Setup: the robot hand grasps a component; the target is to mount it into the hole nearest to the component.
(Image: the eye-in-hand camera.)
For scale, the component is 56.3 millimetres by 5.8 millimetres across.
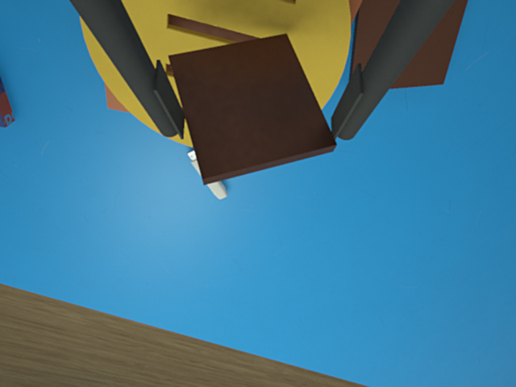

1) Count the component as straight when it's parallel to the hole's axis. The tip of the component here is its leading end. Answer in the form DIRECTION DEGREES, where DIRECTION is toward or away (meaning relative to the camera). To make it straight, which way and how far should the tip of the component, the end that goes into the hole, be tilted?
away 16
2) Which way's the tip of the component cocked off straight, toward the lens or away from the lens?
Toward
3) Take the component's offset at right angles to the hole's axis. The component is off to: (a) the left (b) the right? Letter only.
b
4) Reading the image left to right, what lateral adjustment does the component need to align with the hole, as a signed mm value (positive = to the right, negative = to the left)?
-2.6 mm
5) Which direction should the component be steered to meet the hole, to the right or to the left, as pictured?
It should be steered to the left.
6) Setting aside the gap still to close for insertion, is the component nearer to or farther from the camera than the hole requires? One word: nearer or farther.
nearer
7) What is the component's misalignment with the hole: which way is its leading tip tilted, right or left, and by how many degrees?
Left, 22 degrees
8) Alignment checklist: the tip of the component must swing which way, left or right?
right
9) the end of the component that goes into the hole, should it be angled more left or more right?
right
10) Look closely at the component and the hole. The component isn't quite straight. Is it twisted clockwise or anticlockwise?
anticlockwise
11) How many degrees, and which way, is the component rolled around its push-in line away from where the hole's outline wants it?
13° counterclockwise.
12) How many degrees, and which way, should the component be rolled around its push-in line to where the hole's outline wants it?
13° clockwise.
